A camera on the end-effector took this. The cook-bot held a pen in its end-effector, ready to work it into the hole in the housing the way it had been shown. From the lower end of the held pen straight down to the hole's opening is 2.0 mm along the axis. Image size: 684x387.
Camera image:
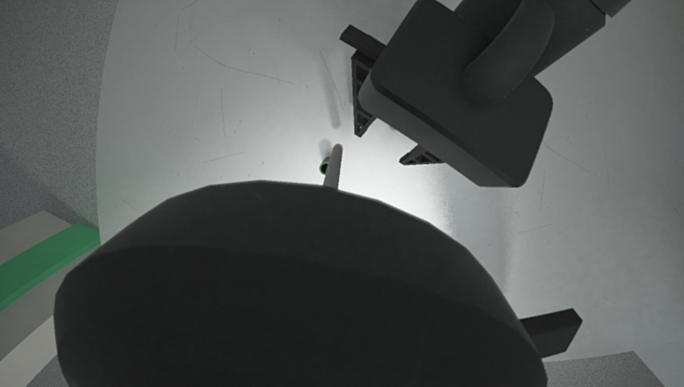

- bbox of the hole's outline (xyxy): [320, 163, 331, 173]
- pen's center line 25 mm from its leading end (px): (336, 154)
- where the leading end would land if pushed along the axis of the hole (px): (338, 147)
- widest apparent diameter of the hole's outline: 11 px
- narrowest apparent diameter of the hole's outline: 10 px

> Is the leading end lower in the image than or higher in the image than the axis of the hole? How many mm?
higher, 18 mm

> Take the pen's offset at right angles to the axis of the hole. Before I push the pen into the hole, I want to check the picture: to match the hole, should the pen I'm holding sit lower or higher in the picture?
lower
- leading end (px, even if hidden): (338, 148)
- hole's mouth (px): (326, 168)
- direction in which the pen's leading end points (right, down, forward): [0.03, -0.34, 0.94]
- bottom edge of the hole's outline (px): (326, 173)
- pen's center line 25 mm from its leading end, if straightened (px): (336, 151)

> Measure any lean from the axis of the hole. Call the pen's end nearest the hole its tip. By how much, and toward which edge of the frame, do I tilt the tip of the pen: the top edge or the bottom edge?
5° toward the bottom edge

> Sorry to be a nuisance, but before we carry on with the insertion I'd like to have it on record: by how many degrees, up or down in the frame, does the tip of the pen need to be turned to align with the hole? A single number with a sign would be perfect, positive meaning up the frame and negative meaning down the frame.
-5°
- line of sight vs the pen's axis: 11°
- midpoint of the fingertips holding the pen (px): (327, 203)

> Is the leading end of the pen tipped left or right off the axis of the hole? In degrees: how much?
left, 1°
